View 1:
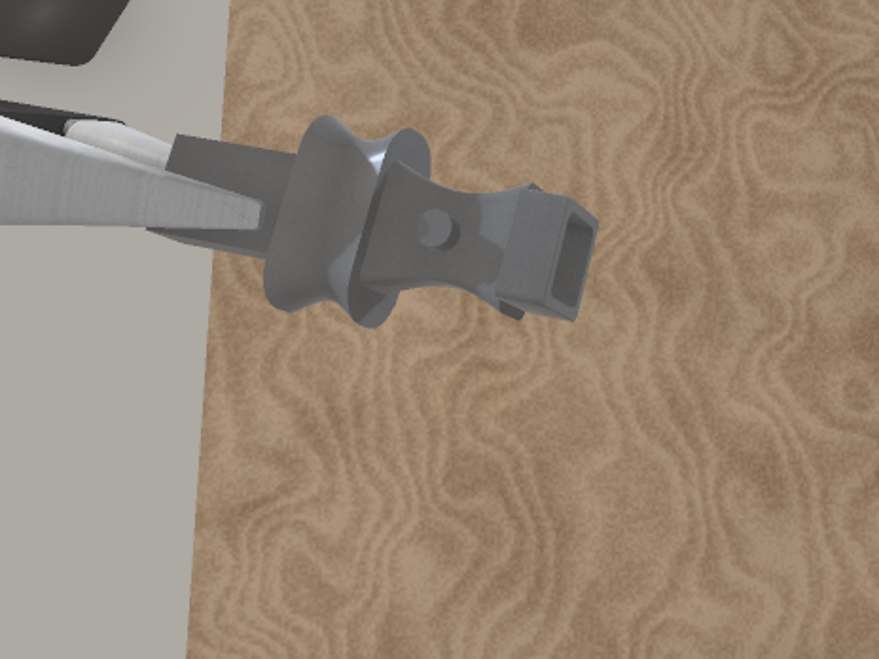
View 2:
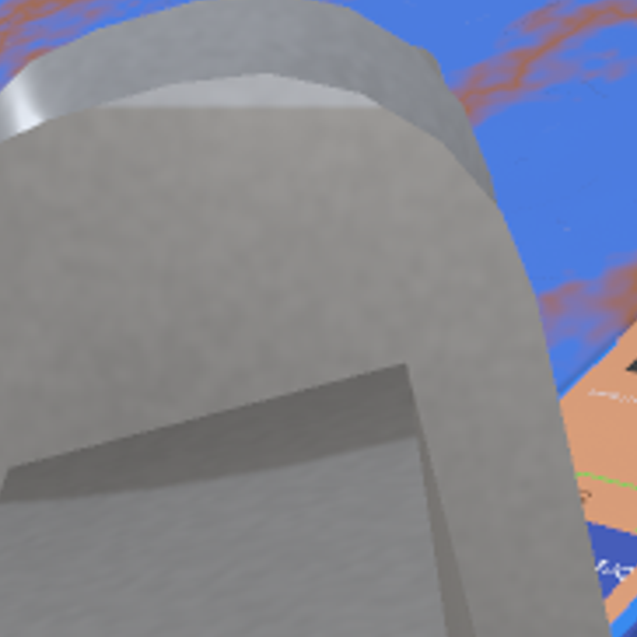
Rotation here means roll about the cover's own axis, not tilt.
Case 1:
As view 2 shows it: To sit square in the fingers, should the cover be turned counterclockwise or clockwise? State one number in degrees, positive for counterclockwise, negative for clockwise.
-15.3
